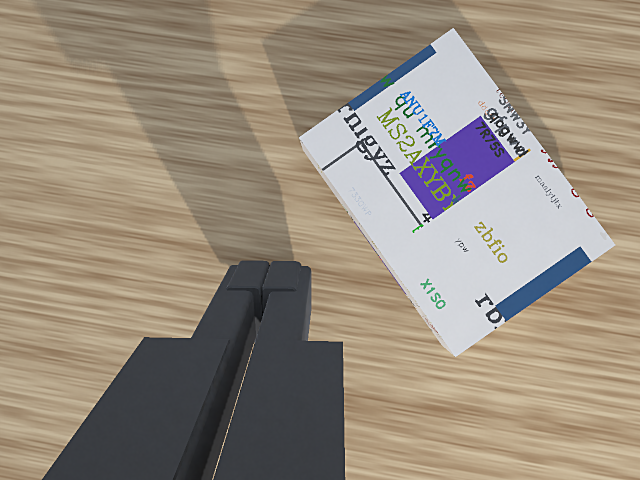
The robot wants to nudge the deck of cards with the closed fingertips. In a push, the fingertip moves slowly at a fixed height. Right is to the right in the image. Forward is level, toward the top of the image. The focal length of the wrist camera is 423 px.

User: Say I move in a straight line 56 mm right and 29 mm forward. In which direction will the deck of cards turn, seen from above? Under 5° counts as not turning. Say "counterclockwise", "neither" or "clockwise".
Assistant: neither

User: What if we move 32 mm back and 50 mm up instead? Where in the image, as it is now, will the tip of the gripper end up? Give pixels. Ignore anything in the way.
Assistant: (241, 429)

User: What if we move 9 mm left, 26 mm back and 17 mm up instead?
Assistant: (237, 369)
